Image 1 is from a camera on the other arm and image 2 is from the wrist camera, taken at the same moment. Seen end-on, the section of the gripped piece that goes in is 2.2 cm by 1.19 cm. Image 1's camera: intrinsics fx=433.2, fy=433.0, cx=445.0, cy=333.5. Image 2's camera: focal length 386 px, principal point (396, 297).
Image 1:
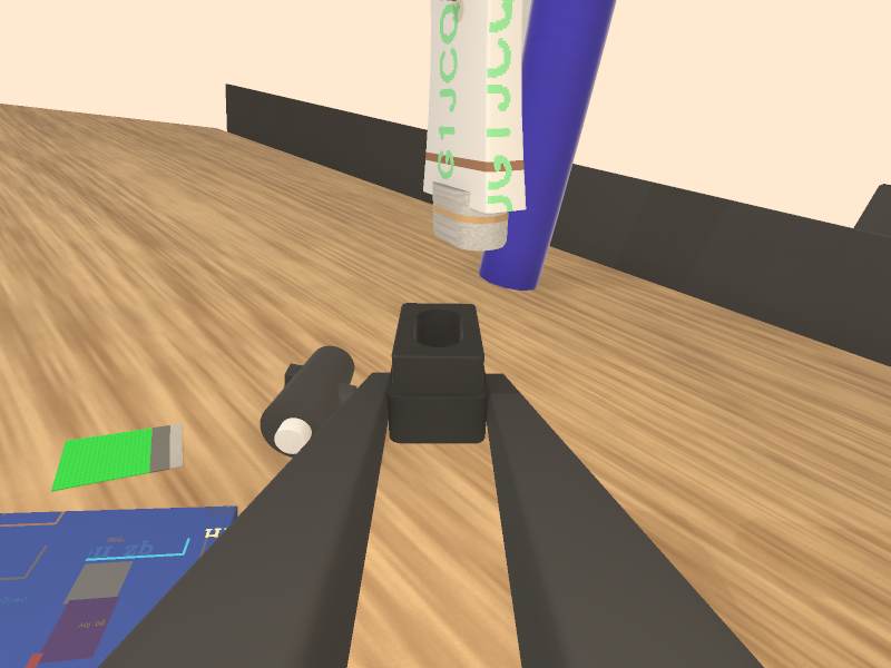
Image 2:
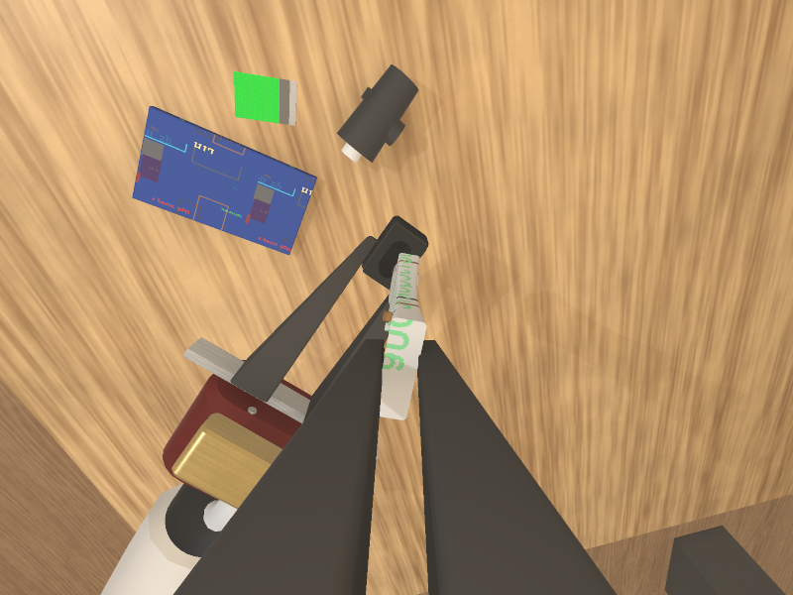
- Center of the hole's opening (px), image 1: (438, 326)
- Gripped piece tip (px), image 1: (468, 238)
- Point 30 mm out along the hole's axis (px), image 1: (439, 207)
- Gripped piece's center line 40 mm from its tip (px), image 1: (472, 30)
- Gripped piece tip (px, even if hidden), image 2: (403, 281)
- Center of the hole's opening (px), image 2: (394, 259)
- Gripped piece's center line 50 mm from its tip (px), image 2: (401, 323)
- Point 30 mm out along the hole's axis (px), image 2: (393, 276)
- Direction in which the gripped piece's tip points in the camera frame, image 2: [0.03, -0.34, 0.94]
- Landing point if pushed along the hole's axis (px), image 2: (403, 268)
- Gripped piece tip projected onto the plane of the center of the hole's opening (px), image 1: (464, 328)

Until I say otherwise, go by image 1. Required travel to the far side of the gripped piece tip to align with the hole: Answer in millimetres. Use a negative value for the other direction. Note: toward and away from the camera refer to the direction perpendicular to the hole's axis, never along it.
0.6

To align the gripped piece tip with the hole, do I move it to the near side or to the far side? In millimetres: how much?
Far side, 0.6 mm

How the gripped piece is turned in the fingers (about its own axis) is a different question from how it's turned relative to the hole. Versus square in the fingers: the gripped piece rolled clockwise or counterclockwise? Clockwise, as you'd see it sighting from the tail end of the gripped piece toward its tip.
Clockwise

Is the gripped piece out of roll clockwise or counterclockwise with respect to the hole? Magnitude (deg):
Counterclockwise, 26°

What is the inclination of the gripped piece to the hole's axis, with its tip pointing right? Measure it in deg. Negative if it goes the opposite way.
1

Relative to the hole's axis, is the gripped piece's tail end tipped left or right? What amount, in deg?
Left, 1°
